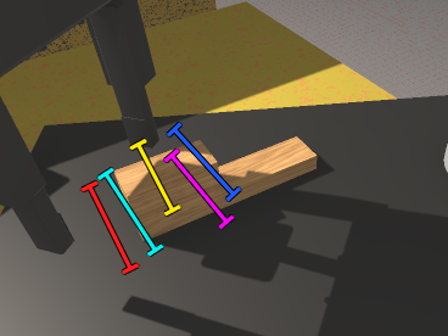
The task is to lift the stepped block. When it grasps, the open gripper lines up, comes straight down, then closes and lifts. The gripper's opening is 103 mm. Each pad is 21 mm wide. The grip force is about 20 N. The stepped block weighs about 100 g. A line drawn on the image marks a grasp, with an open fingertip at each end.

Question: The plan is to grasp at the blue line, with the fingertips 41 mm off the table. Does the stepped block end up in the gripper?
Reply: Yes.
